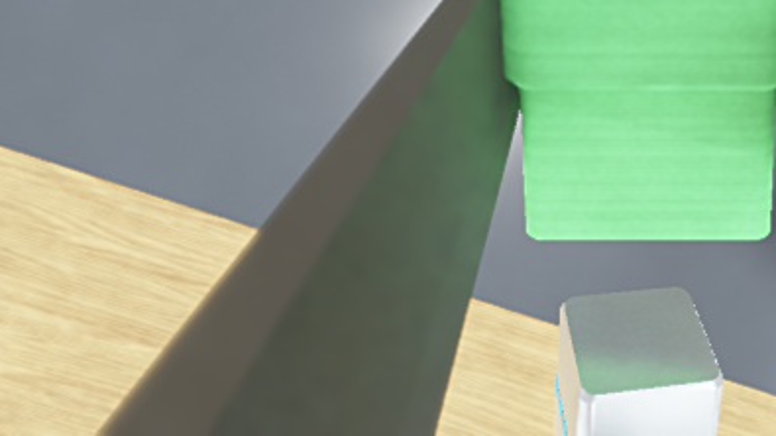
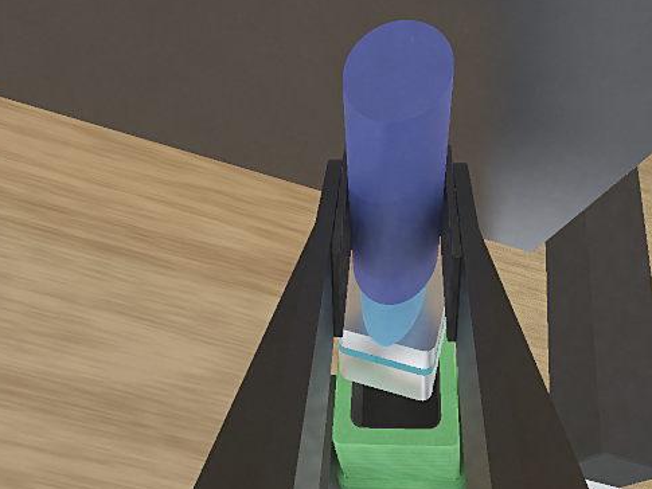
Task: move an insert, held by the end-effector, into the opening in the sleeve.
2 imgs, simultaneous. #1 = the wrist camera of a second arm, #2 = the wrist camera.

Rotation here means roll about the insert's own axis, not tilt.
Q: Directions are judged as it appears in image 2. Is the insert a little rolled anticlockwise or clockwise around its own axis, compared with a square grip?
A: clockwise
